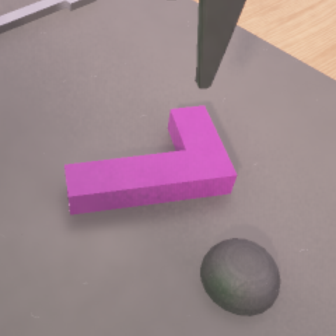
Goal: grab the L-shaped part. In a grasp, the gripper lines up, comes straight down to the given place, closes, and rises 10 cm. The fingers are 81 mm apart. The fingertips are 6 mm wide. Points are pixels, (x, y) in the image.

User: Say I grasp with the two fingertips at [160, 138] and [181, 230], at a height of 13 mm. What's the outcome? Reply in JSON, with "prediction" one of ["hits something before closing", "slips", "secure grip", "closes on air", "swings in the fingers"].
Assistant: {"prediction": "secure grip"}
